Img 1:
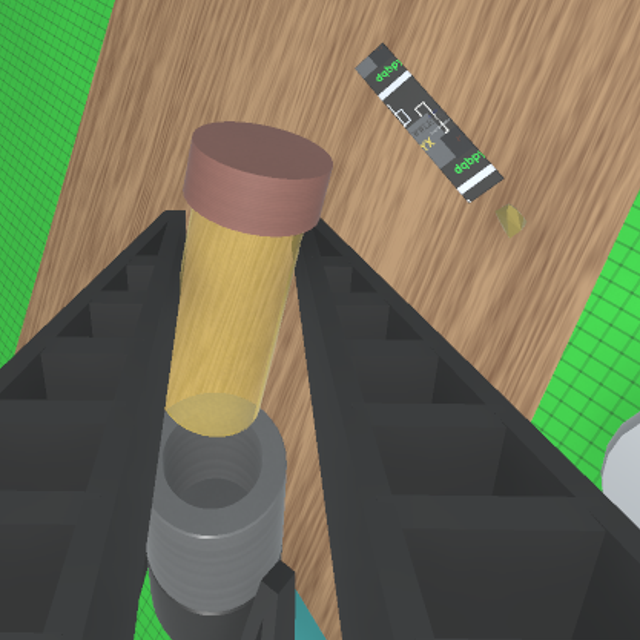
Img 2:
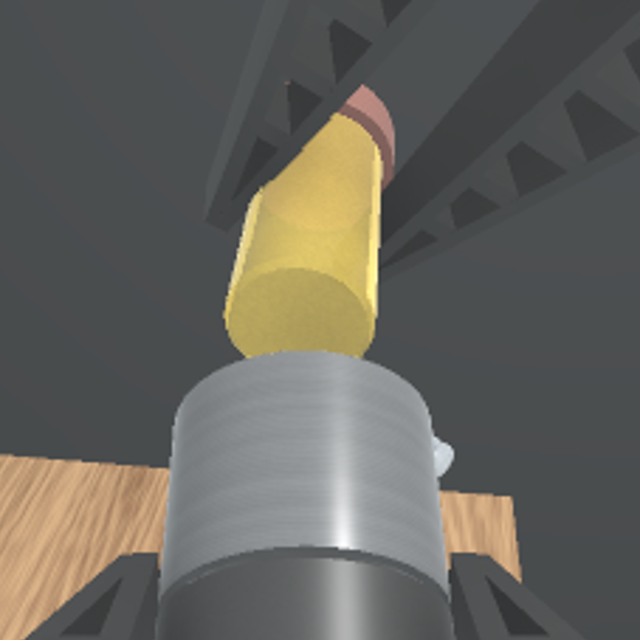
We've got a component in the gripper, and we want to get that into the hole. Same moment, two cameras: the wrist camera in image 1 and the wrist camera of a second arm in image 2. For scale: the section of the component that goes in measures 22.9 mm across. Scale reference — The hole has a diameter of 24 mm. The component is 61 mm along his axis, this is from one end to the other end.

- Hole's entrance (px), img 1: [212, 455]
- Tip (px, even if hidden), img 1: [209, 395]
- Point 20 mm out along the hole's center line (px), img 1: [211, 395]
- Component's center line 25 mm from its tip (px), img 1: [229, 302]
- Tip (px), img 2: [299, 325]
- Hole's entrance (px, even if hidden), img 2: [302, 431]
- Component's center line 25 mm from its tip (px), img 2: [311, 236]
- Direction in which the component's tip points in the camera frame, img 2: [-0.08, 0.64, -0.77]
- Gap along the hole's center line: 0.020 m
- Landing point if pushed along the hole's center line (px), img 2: [299, 431]
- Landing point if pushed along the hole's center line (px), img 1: [211, 454]
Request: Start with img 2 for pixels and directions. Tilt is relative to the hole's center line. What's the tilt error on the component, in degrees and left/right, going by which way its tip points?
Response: 5° left
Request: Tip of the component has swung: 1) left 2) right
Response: 1
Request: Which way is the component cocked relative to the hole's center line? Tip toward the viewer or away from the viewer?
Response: Toward
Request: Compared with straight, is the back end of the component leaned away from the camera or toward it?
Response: Away from the camera
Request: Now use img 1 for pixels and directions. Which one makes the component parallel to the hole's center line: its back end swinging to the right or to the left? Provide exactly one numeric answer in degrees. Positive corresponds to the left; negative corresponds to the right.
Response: 11
